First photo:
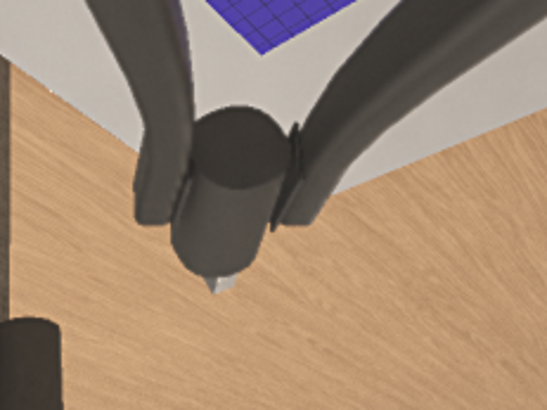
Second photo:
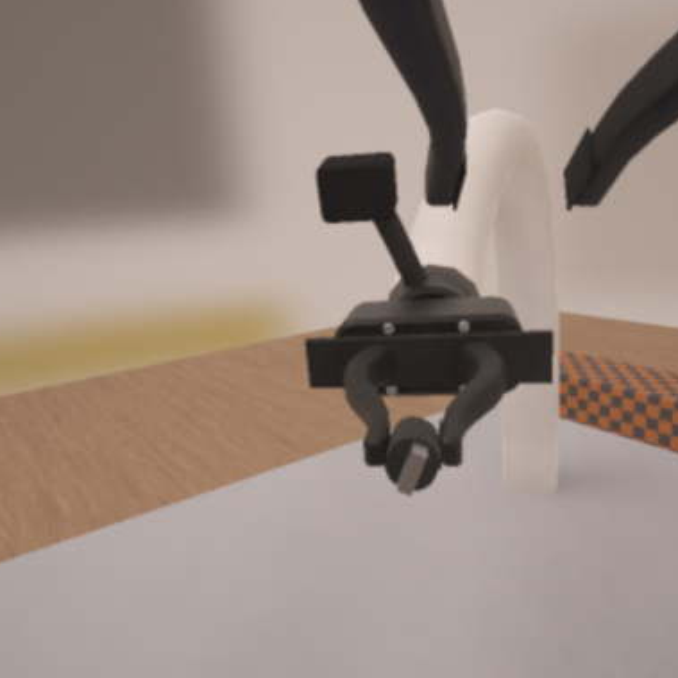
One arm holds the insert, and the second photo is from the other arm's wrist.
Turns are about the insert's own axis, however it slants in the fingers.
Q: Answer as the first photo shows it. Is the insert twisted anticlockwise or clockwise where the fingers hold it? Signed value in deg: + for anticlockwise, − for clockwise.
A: +23
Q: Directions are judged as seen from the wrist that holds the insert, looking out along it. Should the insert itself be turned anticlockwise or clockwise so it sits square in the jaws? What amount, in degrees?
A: 23° clockwise
